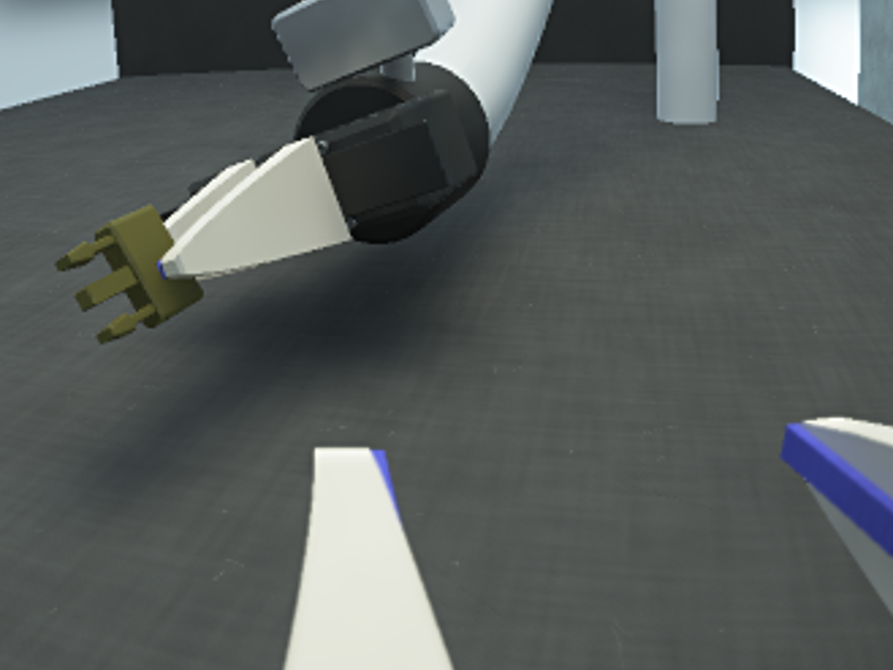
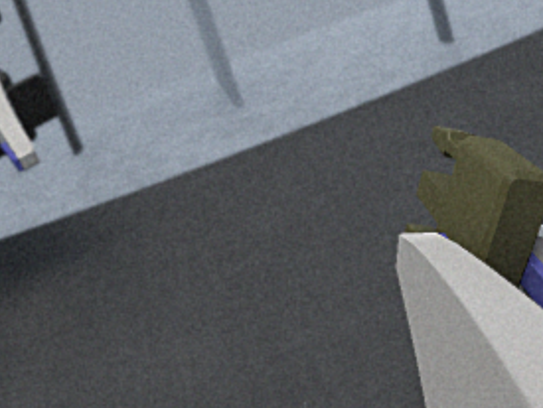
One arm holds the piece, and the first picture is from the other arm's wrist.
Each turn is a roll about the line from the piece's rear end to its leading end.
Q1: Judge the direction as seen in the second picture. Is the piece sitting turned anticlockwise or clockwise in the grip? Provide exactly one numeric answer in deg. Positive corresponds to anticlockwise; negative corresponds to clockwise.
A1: -10.9
